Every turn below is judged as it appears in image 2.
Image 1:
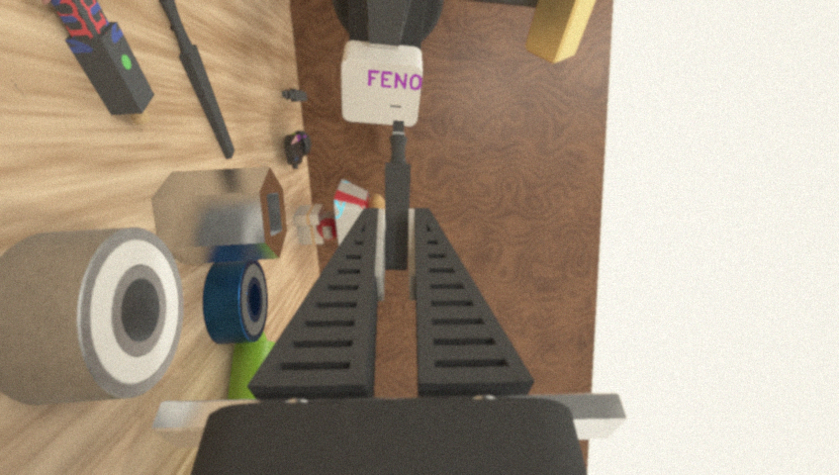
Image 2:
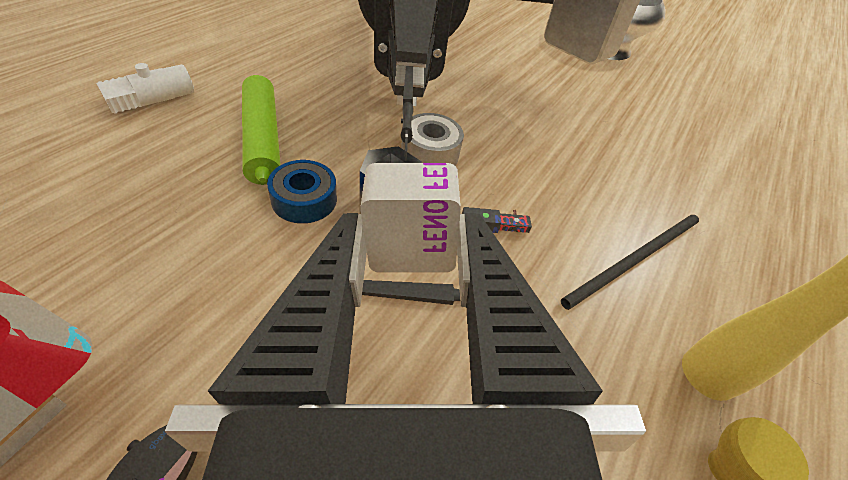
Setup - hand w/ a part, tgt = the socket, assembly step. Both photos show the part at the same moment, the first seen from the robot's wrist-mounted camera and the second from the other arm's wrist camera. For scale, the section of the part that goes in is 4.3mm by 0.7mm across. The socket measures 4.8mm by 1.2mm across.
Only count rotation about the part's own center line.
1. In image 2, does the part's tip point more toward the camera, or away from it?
toward
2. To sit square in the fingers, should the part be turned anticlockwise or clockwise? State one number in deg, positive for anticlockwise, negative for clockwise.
-5
